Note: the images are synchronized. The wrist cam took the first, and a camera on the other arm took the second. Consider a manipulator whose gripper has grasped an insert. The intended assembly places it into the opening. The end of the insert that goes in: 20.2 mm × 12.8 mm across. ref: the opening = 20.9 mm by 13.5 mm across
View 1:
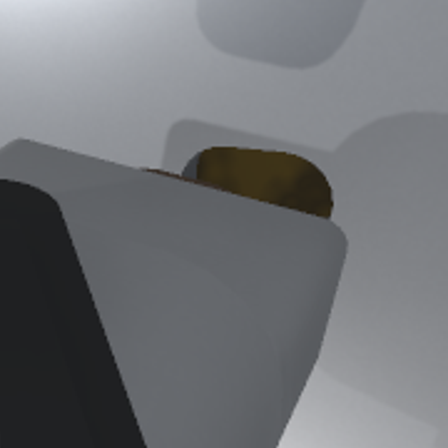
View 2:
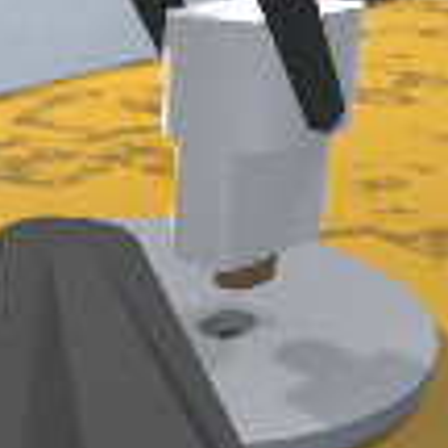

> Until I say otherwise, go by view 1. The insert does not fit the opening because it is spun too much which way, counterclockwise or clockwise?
clockwise

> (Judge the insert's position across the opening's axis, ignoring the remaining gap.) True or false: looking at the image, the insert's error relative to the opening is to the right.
False

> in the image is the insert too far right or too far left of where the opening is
too far left

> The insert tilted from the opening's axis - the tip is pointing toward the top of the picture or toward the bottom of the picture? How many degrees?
Up, 1 deg

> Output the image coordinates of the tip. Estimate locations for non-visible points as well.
[178, 218]

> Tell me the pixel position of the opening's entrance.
[252, 195]

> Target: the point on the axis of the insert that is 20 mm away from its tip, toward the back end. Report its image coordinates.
[119, 283]

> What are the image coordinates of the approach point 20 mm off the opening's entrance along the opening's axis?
[204, 249]

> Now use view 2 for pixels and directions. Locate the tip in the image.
[243, 278]

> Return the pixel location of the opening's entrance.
[227, 323]

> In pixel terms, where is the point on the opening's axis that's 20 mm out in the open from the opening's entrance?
[234, 259]

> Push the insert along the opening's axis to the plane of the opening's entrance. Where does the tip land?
[239, 317]

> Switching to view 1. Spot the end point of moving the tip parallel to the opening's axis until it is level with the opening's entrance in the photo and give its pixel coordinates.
[209, 188]
